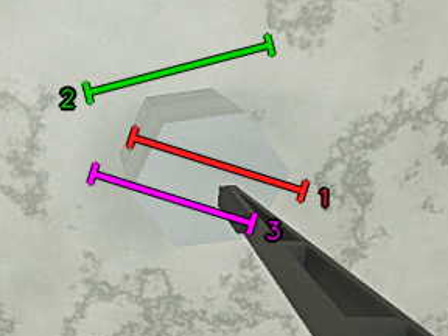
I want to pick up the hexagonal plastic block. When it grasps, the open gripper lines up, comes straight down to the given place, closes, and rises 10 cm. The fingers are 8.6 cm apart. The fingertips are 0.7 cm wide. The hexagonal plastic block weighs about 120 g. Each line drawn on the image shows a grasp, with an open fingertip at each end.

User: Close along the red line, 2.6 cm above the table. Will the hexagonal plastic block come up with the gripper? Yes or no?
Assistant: Yes
